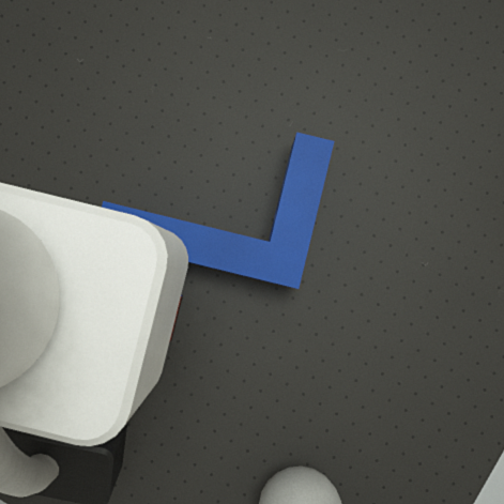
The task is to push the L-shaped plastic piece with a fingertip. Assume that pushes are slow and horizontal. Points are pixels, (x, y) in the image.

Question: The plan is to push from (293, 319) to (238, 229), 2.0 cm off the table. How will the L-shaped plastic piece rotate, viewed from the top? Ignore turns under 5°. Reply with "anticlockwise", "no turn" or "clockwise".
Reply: anticlockwise
